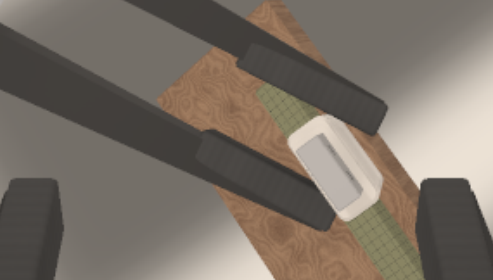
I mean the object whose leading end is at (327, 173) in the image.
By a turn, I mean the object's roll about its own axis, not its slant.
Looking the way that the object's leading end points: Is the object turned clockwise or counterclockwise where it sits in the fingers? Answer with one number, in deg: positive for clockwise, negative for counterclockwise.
-27
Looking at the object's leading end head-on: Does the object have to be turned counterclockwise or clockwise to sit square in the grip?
counterclockwise
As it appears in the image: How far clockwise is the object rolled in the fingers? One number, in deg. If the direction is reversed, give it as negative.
27
